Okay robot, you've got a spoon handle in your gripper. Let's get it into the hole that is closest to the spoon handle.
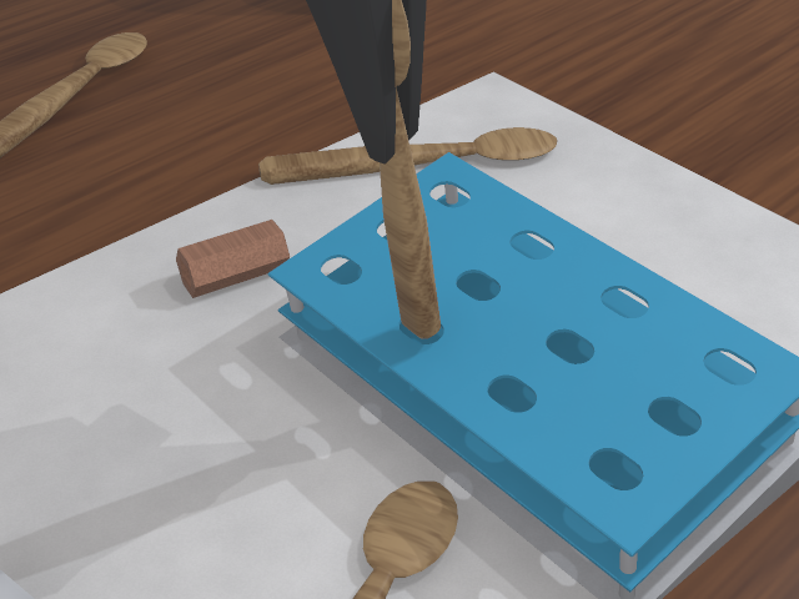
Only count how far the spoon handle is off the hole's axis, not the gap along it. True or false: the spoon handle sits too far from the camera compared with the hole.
False
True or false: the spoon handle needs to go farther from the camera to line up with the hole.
True
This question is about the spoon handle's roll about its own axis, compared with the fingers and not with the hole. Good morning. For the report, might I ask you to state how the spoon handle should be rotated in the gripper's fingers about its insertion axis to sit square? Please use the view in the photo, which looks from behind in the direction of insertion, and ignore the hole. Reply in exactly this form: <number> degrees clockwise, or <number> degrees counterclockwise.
14 degrees counterclockwise
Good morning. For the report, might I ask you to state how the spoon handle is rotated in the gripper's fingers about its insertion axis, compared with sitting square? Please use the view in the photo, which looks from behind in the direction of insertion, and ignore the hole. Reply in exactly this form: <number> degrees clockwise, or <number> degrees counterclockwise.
14 degrees clockwise
